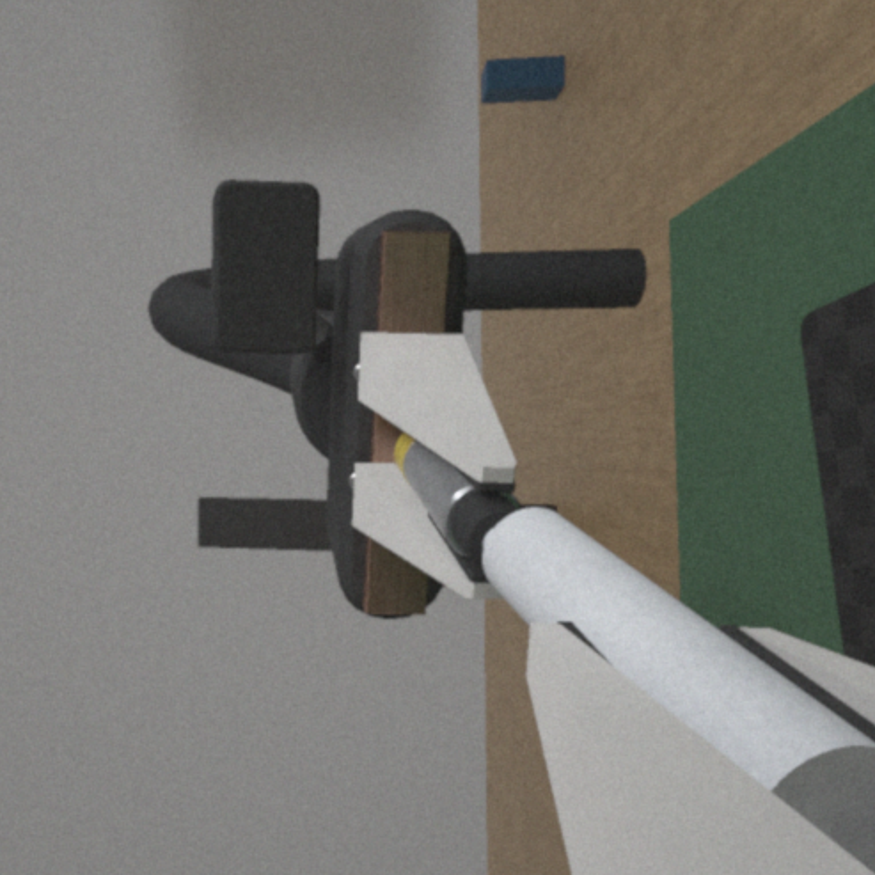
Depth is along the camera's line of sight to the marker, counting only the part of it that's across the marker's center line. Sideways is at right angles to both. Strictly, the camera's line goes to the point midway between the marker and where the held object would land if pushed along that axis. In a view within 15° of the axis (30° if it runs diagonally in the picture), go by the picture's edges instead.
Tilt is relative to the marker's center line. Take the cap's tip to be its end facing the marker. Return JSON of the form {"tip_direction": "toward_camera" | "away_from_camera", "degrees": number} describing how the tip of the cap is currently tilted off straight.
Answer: {"tip_direction": "toward_camera", "degrees": 6.8}

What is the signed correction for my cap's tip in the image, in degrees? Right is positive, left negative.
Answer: 3.7°

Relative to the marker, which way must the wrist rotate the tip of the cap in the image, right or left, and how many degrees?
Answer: Right, 3.7 degrees

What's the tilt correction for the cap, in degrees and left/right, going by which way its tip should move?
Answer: 3.7° right

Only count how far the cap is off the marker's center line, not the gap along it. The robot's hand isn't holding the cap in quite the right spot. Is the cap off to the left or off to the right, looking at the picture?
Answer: It's off to the right.
